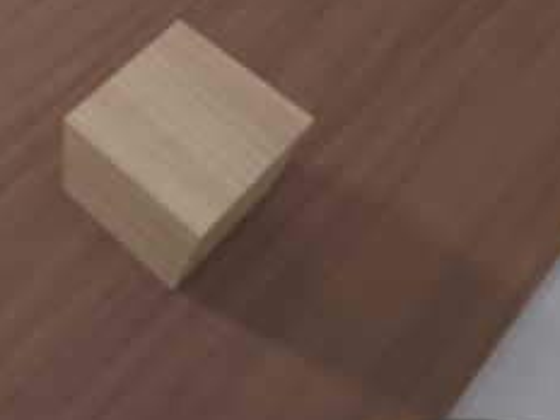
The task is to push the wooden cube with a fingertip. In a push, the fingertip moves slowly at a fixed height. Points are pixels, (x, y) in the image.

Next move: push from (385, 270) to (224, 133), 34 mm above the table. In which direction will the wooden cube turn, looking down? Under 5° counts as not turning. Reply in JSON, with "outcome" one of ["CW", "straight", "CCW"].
{"outcome": "CCW"}
